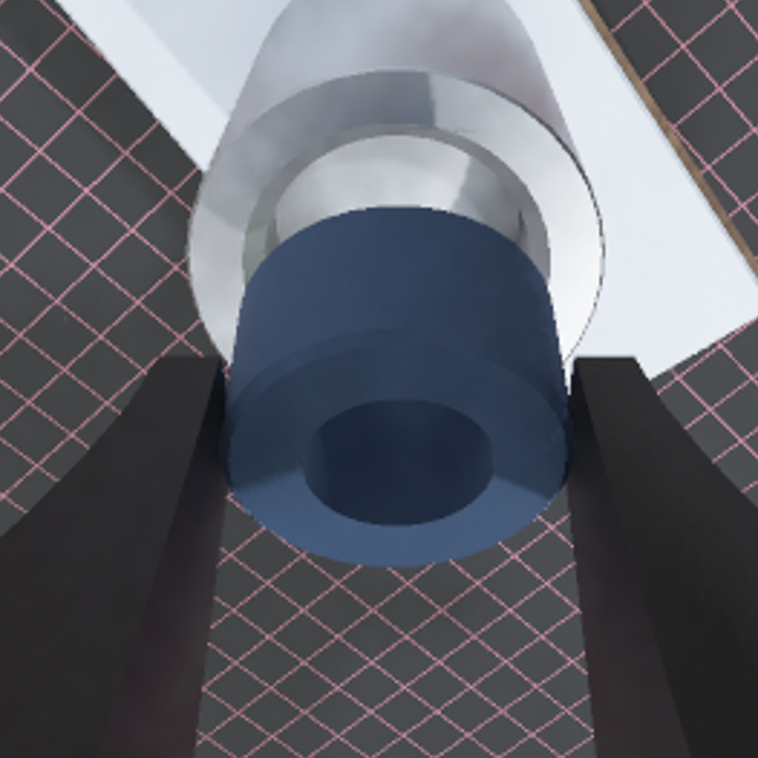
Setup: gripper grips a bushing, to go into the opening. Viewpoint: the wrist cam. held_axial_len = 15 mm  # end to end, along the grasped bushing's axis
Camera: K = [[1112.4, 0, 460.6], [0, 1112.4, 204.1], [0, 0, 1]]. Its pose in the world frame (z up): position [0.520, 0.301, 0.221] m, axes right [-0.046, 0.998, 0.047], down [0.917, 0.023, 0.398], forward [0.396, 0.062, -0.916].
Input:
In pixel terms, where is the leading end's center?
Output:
(397, 330)

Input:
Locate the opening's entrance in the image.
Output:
(397, 268)

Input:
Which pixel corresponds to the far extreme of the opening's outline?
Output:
(396, 383)

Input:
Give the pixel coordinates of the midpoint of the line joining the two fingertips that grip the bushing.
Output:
(398, 403)

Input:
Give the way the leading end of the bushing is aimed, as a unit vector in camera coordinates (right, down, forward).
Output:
[-0.05, -0.60, 0.80]

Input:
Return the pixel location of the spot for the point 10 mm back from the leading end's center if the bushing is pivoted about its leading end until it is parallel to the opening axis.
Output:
(397, 394)

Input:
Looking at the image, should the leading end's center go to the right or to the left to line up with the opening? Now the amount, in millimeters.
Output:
Left, 0.1 mm

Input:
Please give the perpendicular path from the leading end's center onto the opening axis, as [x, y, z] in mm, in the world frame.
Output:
[3.2, 0.0, 0.0]

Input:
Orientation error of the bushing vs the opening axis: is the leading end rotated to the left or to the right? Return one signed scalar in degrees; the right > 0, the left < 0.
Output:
-1

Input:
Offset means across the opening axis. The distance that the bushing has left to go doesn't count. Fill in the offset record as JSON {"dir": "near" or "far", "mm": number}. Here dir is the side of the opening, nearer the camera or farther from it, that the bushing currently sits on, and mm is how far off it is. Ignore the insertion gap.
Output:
{"dir": "near", "mm": 3.2}

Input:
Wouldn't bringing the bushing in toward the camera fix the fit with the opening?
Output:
No

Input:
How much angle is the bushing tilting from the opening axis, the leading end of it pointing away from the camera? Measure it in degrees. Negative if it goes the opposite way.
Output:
-14

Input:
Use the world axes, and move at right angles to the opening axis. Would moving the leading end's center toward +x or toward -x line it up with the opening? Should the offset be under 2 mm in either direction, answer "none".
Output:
+x
